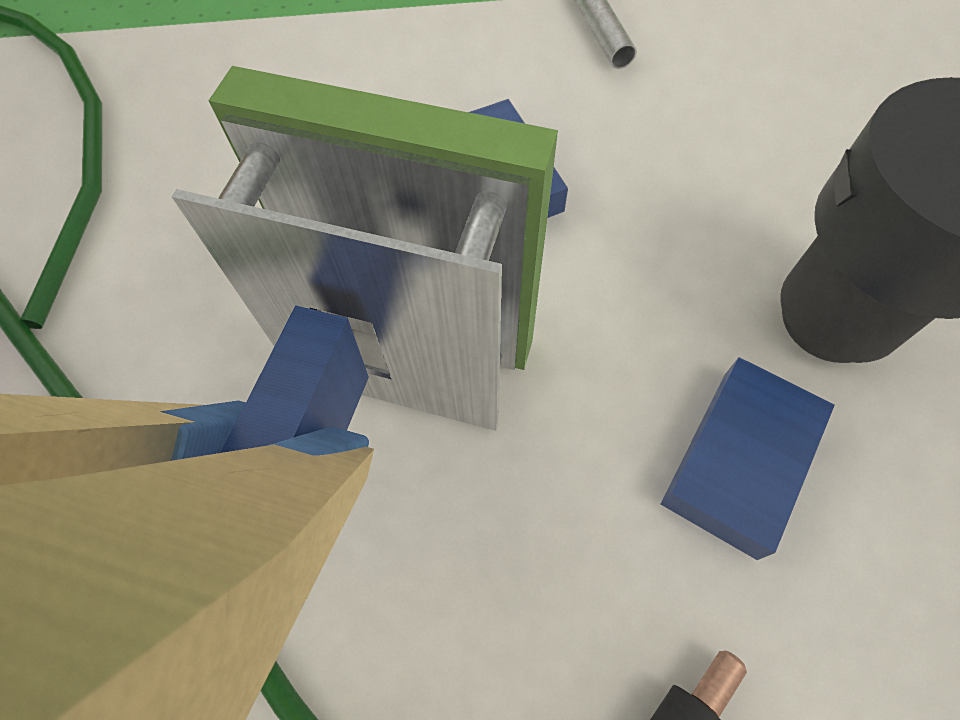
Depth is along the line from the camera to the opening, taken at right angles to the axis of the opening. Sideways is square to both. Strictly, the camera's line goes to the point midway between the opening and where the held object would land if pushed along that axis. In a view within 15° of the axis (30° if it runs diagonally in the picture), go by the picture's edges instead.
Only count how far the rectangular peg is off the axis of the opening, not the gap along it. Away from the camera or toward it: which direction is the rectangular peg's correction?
Away from the camera.
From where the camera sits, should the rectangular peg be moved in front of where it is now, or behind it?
behind
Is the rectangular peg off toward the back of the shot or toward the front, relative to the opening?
Toward the front
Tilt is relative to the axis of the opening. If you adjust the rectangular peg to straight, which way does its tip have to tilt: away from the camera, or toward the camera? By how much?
Toward the camera, 3 degrees
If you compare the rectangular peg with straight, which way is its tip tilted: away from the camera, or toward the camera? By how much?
Away from the camera, 3 degrees
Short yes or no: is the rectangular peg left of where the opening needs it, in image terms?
Yes
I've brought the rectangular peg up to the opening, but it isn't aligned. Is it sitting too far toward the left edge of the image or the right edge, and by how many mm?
The left edge, 3 mm
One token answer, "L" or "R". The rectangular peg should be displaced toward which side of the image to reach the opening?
R
